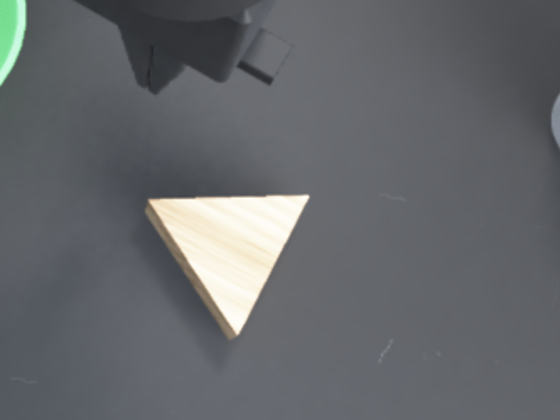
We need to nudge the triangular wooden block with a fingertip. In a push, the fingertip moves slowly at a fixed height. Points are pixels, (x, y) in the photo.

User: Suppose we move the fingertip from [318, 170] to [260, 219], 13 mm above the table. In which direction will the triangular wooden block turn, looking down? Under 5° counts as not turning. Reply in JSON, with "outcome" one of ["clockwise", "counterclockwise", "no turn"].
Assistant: {"outcome": "clockwise"}
